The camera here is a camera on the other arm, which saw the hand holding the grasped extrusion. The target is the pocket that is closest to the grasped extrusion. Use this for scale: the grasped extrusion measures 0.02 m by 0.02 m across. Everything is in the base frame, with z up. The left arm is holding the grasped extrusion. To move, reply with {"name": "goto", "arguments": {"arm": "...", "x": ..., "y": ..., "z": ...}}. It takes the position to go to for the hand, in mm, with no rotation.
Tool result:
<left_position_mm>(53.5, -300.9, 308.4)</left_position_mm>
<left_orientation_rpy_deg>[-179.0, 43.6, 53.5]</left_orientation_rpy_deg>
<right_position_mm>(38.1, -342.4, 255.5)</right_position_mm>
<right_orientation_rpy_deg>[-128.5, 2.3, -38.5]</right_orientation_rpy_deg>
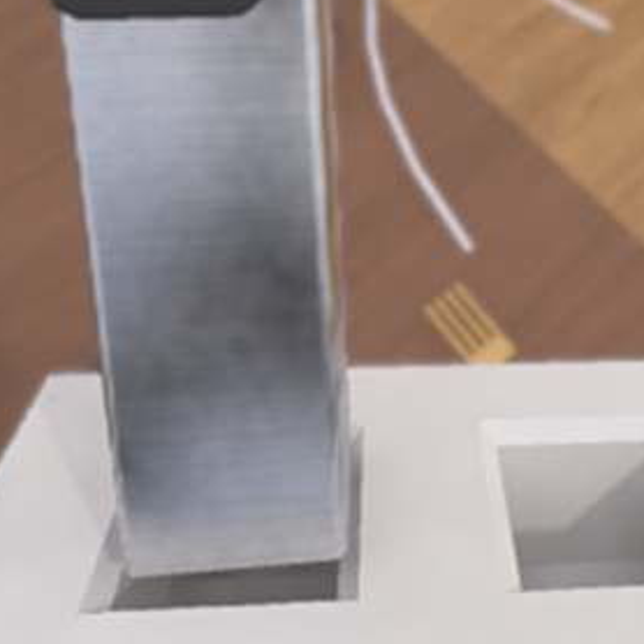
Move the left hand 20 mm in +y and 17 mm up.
{"name": "goto", "arguments": {"arm": "left", "x": 53.5, "y": -280.9, "z": 325.4}}
